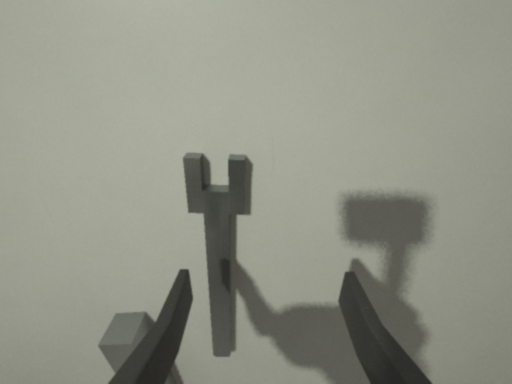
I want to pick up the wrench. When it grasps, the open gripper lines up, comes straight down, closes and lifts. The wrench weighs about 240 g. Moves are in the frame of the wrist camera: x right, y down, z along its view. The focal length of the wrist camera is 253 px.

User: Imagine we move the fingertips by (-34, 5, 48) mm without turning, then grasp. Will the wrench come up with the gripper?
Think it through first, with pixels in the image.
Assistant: Open fingertips: (161, 267) and (272, 269)
Their height above the table: 4 mm
Way in: clear.
The fingers overlap it by 5 mm from their tips.
Width at the pads: 15 mm
Once gripped, the pads press on it head-on.
Weight: about 240 g
Center of mass: (219, 267), 1 mm horizontally from the middle of where it's gripped
The pads can hold that.
Answer: Yes

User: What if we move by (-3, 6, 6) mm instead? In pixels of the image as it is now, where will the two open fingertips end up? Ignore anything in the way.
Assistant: (188, 292) and (331, 294)

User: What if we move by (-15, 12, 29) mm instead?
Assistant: (179, 286) and (304, 288)

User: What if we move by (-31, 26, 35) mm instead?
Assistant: (159, 304) and (278, 306)

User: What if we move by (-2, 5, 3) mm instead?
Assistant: (189, 292) and (335, 294)
